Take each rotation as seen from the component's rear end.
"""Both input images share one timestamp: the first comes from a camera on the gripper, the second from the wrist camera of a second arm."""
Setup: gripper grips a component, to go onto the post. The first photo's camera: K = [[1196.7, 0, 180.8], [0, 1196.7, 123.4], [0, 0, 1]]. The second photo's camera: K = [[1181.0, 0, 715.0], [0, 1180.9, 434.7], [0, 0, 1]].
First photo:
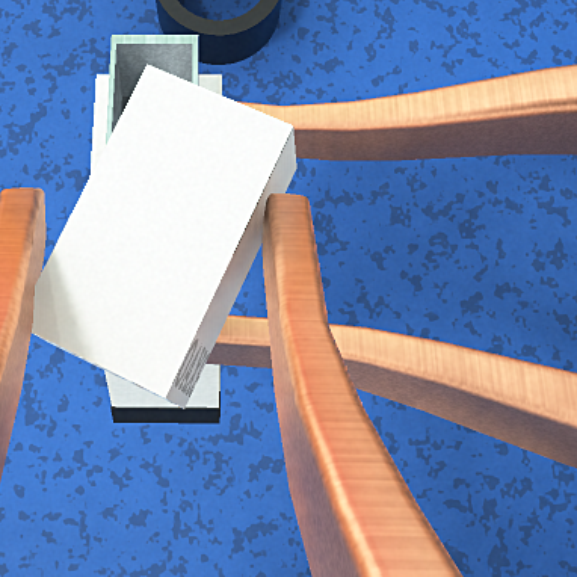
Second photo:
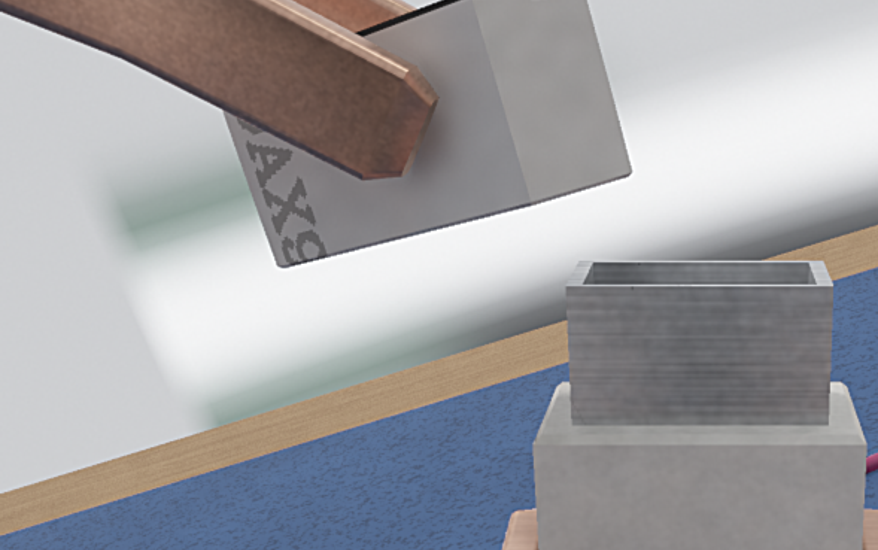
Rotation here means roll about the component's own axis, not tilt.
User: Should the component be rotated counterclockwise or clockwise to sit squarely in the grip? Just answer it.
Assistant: Counterclockwise

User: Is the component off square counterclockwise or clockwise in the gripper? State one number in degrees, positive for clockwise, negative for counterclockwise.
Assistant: 25
